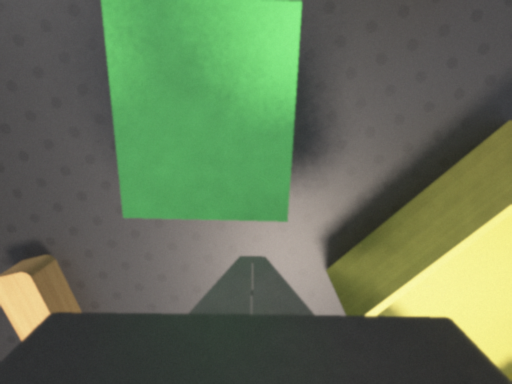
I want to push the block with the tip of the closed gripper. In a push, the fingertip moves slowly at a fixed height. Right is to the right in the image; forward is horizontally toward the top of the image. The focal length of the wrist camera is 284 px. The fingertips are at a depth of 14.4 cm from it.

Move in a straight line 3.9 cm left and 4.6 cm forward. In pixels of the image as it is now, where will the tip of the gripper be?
(168, 175)

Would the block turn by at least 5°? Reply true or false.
true
